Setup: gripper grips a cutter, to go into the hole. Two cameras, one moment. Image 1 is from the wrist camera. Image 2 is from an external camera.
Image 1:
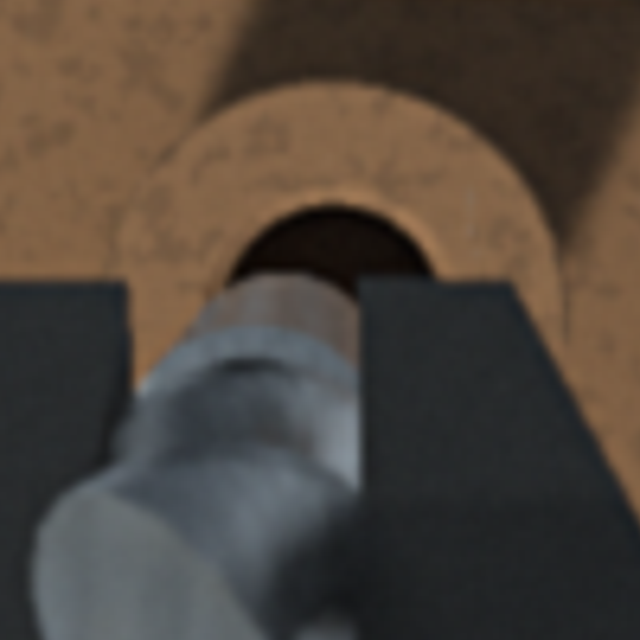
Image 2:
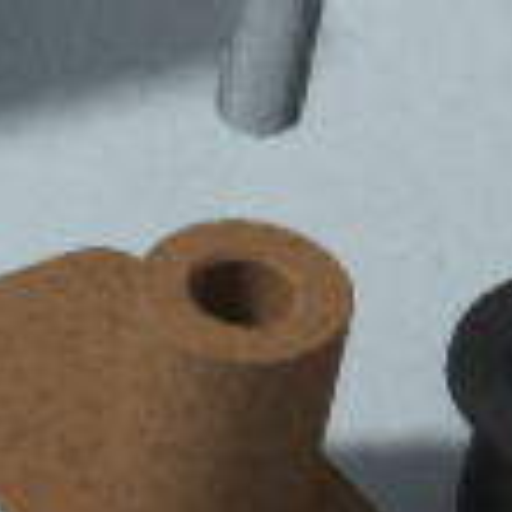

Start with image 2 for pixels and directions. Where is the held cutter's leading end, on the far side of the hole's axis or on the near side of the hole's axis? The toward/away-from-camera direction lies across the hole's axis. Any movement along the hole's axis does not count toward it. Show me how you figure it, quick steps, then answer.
Leading end at (257, 114), hole at (245, 287)
Gap along the axis ≈ 28.7 mm
Pushed straight in, it lands at (225, 281)
Its miss has a component of 3.3 px to the far side
Scale that way ≈ 4.83 px/mm
Offset = 3.3 / 4.83 = 0.7 mm
=> far side

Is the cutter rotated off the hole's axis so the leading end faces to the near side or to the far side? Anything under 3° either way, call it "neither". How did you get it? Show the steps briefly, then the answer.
If it were straight, the cutter would be seen about 52° from end-on
It's seen about 52° from end-on
Its tail end leans 52 - 52 = 0°
=> neither

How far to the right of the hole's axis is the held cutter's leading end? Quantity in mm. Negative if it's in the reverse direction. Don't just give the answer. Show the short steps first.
Leading end at (257, 114), hole at (245, 287)
Gap along the axis ≈ 28.7 mm
Pushed straight in, it lands at (225, 281)
Its miss has a component of 20.6 px left
Scale that way ≈ 7.47 px/mm
Offset = 20.6 / 7.47 = 2.8 mm
=> -2.8

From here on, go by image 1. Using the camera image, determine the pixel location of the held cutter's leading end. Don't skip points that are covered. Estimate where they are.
(281, 382)

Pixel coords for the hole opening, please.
(332, 317)

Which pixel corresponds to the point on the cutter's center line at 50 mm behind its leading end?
(243, 497)

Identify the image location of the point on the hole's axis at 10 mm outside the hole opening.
(330, 328)

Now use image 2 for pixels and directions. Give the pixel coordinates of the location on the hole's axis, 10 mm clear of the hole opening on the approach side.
(256, 231)

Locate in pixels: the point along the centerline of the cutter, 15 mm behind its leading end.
(275, 22)

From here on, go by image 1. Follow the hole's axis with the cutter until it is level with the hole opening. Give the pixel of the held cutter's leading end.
(294, 343)

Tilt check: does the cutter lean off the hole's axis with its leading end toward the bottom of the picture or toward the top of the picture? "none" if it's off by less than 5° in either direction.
none
